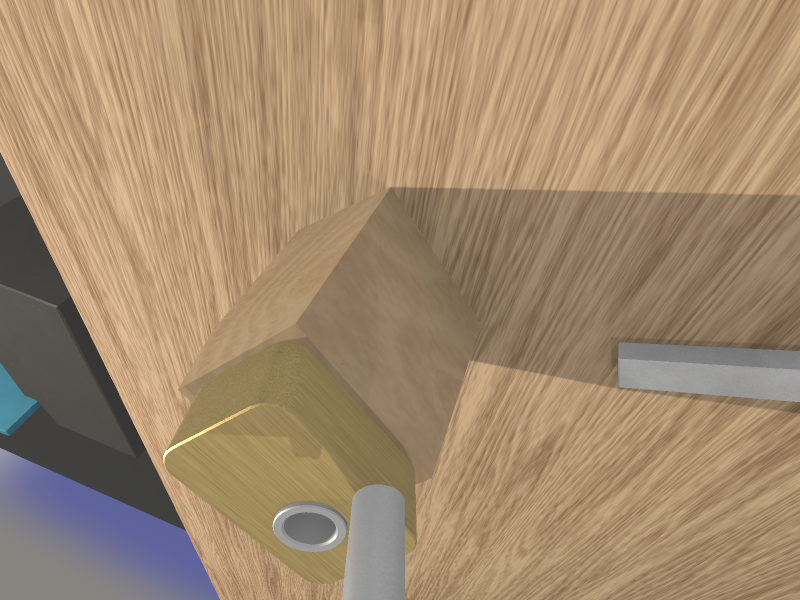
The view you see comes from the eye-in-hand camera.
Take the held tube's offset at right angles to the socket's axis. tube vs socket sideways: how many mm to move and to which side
20 mm, left
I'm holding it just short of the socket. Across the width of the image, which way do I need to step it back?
To the left.
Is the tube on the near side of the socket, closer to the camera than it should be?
Yes
